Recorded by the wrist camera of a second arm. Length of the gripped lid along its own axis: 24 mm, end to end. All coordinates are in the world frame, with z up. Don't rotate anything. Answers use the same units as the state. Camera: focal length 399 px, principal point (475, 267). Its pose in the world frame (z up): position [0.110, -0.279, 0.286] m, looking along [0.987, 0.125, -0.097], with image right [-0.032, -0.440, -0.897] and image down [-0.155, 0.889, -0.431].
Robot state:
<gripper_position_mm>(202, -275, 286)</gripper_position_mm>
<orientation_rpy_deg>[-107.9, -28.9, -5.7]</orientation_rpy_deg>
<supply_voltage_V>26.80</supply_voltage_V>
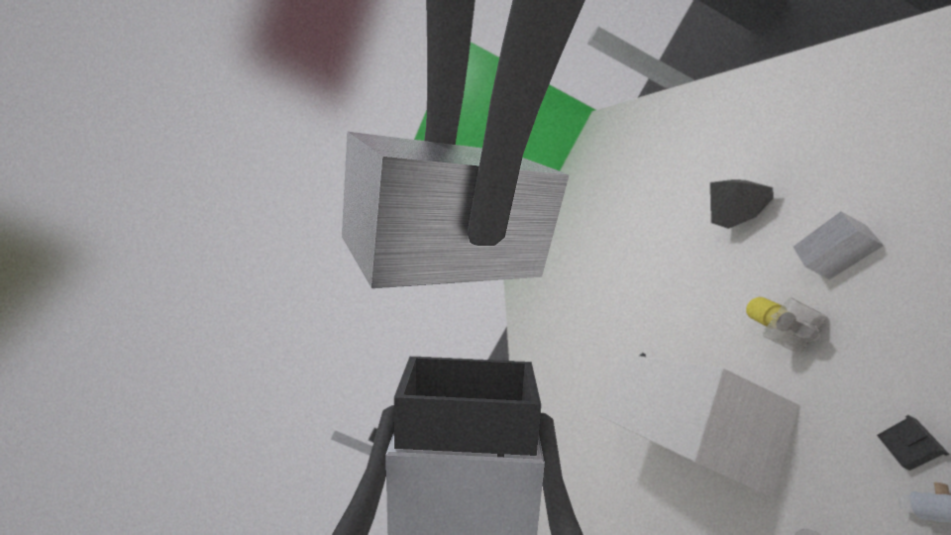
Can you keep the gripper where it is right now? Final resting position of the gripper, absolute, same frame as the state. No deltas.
(202, -275, 286)

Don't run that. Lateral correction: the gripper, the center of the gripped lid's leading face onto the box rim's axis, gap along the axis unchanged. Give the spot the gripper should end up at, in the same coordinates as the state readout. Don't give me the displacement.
(201, -278, 279)
